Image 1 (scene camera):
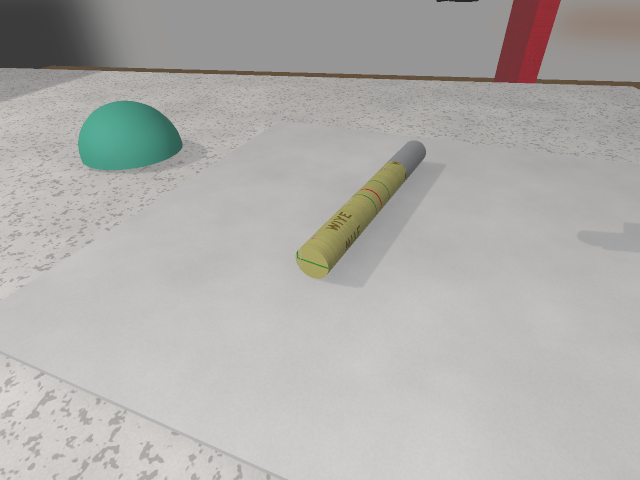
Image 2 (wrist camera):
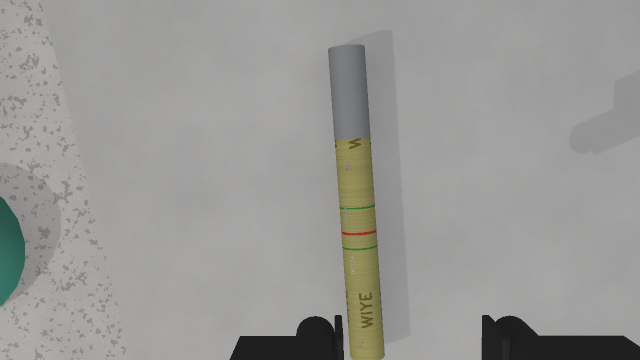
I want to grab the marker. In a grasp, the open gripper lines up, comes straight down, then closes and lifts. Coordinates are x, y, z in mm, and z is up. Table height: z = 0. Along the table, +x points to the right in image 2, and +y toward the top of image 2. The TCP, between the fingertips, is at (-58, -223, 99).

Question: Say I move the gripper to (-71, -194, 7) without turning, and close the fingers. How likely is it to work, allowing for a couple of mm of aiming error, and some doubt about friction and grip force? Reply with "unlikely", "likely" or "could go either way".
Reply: likely

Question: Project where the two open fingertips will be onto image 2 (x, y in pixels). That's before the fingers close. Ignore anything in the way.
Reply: (306, 193) and (390, 193)

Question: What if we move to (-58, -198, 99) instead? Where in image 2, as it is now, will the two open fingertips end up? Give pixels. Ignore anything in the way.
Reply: (342, 245) and (483, 244)

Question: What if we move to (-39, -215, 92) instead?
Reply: (406, 299) and (540, 298)

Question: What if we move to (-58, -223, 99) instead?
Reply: (340, 337) and (479, 336)

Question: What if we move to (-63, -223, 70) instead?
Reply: (324, 302) and (439, 302)

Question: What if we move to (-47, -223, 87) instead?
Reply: (378, 321) and (507, 321)

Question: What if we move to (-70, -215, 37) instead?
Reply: (307, 255) and (403, 254)

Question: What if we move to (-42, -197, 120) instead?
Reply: (413, 260) and (581, 259)
